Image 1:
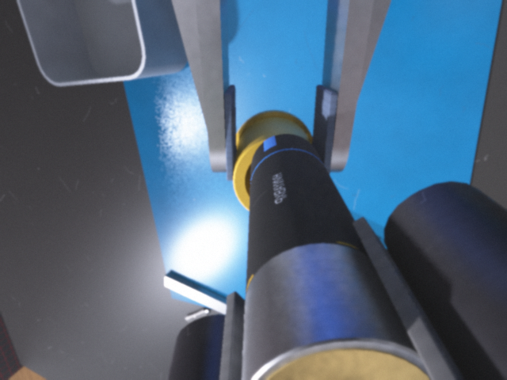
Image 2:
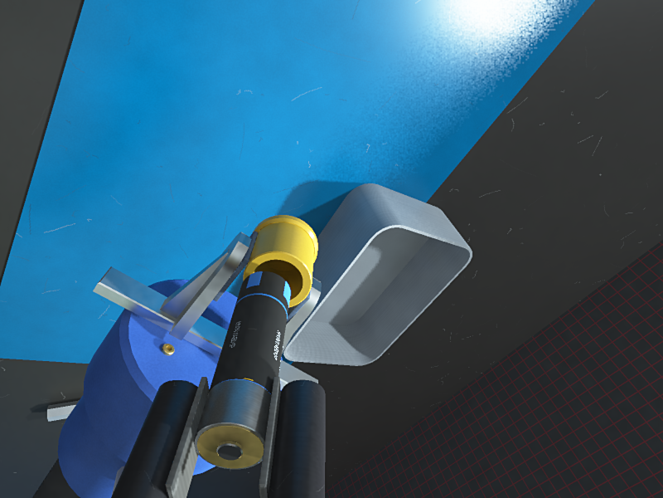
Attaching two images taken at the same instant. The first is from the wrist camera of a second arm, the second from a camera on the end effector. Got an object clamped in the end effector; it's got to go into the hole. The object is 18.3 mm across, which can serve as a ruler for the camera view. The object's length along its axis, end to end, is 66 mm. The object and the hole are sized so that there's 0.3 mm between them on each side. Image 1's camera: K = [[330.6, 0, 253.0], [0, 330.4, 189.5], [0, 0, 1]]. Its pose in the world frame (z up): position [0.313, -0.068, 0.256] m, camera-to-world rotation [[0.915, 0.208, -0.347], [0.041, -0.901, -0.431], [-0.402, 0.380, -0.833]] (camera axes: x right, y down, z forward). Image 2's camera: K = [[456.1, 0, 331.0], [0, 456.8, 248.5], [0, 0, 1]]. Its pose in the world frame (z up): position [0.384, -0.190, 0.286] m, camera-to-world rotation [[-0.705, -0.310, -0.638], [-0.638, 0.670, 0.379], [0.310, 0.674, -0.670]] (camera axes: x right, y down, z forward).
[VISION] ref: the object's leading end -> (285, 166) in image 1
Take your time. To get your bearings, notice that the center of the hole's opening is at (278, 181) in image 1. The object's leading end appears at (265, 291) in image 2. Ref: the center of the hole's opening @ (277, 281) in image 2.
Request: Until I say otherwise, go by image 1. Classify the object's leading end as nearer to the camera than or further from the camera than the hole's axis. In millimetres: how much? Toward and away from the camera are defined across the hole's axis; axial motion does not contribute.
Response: 4.7 mm nearer
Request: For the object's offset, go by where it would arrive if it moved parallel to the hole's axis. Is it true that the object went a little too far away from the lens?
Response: No
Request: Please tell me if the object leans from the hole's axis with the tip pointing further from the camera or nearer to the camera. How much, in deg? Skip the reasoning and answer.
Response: 2 degrees further
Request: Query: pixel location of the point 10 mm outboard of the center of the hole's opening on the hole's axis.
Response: (281, 197)
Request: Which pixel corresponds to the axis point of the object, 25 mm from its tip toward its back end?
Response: (295, 209)
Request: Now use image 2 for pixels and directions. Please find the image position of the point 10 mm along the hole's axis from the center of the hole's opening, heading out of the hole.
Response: (274, 297)
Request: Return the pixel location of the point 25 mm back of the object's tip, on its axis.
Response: (255, 337)
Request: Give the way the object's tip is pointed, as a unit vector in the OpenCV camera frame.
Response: [0.01, -0.52, 0.86]
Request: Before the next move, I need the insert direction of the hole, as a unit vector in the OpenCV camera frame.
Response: [0.00, -0.49, 0.87]
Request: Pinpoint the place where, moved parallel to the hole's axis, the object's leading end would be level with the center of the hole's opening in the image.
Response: (266, 288)
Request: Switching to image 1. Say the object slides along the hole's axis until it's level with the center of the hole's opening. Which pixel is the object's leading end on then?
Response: (284, 164)
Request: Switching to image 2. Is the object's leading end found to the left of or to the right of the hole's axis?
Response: left
